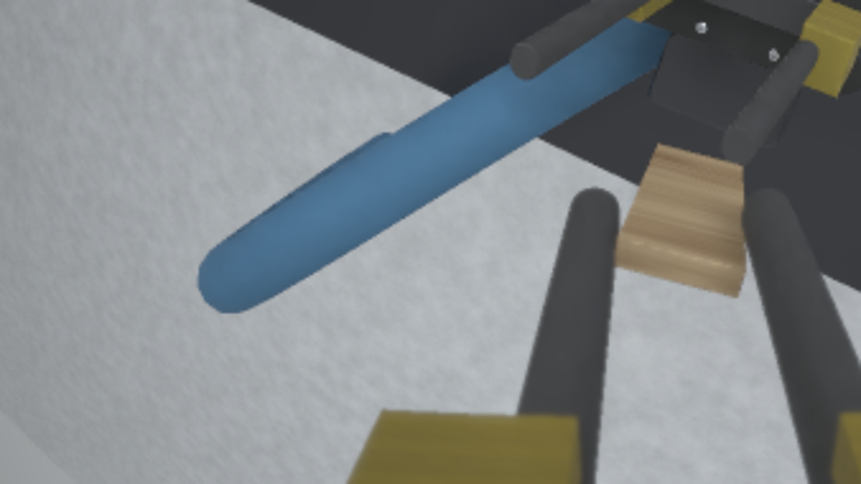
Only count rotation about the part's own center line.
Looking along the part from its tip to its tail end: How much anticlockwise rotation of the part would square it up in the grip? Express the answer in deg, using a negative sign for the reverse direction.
-13

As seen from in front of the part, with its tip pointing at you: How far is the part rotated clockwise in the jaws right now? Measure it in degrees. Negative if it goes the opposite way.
-13

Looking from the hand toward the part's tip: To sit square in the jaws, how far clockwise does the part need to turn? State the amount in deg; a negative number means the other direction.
-13
